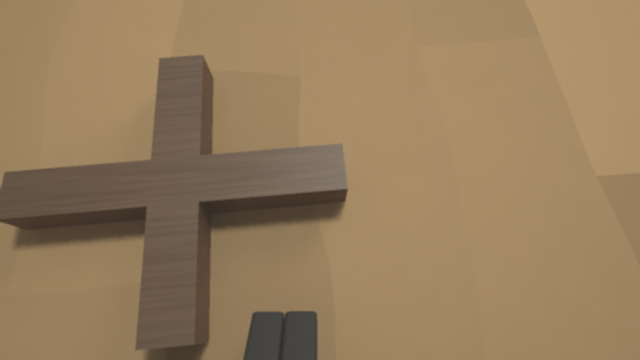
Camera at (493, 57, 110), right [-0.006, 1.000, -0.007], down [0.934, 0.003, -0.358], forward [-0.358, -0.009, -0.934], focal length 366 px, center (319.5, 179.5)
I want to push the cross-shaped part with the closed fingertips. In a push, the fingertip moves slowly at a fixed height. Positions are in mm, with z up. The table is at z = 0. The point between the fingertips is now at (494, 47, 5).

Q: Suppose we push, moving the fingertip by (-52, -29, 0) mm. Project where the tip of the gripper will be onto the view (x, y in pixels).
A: (202, 150)

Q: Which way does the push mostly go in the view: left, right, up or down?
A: up

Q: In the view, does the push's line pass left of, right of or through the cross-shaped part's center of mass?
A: Right of it

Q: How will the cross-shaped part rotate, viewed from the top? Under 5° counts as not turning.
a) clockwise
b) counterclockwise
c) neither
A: b

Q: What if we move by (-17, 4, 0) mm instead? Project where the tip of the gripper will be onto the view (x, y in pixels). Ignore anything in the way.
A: (301, 260)

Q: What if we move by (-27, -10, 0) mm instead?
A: (256, 225)
